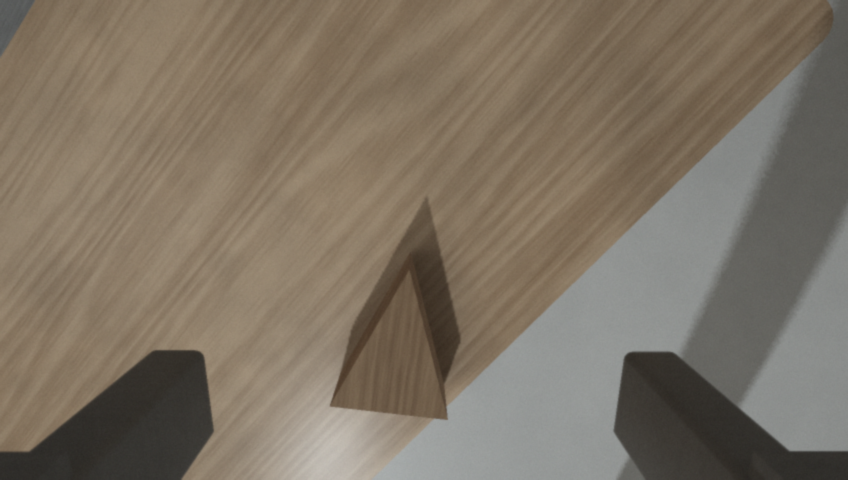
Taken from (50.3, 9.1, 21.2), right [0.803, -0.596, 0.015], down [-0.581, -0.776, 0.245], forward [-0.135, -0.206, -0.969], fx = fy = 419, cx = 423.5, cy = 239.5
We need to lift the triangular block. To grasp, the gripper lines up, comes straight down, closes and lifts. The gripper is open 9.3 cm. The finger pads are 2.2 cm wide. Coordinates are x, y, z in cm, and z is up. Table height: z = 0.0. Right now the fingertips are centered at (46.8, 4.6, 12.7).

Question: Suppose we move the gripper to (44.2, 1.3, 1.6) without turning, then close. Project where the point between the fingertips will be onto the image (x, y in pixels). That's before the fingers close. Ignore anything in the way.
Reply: (413, 335)

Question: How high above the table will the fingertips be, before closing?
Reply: 1.6 cm

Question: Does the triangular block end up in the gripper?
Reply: Yes
